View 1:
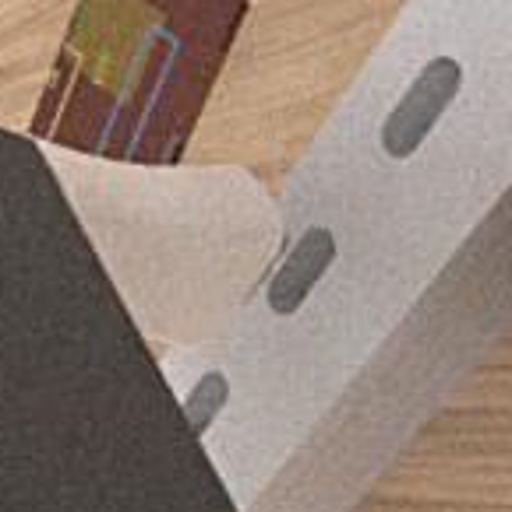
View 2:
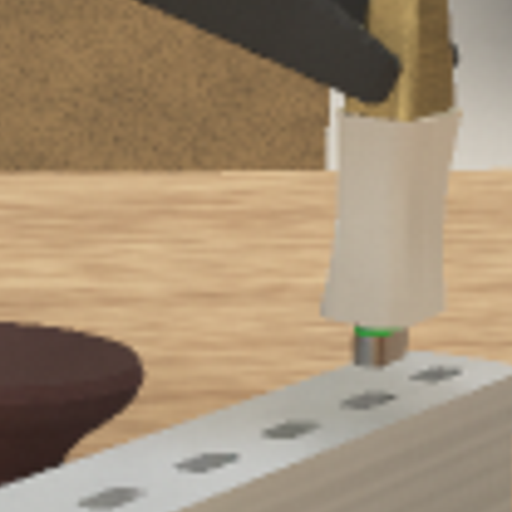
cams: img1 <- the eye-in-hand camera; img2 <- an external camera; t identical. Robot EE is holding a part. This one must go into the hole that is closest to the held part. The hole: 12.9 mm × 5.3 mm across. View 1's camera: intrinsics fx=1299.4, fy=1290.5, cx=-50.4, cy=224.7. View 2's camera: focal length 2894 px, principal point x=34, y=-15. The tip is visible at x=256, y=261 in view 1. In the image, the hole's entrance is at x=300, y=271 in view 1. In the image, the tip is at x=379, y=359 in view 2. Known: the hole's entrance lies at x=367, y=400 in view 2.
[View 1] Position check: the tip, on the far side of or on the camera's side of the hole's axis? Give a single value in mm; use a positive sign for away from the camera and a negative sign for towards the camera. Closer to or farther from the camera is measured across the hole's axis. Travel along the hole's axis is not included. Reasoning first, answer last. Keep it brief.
View 1: tip at x=256, y=261, hole at x=300, y=271
View 2: tip at x=379, y=359, hole at x=367, y=400
Let g be the gap along the axis, d the offset away from view 1's camera, and s the offset downward in view 1
s ≈ -1.1 mm
In view 1 it looks 5.0 mm out along the axis: 0.64 g + 0.77 d = 5.0
In view 2 it looks 6.2 mm out along the axis: 0.98 g + 0.06 d + 0.2 s = 6.2
Solving: g = 6.5 mm, d = 1.1 mm
So: 1.1

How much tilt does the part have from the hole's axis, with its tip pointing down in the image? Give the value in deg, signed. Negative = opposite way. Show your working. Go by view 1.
Tip at x=256, y=261
20 mm back along its center line: x=129, y=250
If it were straight, that would be at x=132, y=260
The difference has a component of 10.0 px up in the image
At about 9.07 px/mm, that's 10.0 / 9.07 = 1.1 mm
Its back end leans asin(1.1 / 20) = 3° that way, so its tip points down in the image
So: 3
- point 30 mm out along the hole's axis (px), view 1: x=114, y=270
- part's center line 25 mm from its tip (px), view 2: x=392, y=194
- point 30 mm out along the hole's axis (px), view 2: x=376, y=201
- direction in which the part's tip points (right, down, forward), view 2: [-0.07, 0.99, 0.13]
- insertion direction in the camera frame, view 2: [-0.04, 1.00, 0.07]
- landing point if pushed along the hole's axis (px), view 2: x=377, y=402
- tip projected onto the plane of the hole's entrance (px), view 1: x=293, y=262
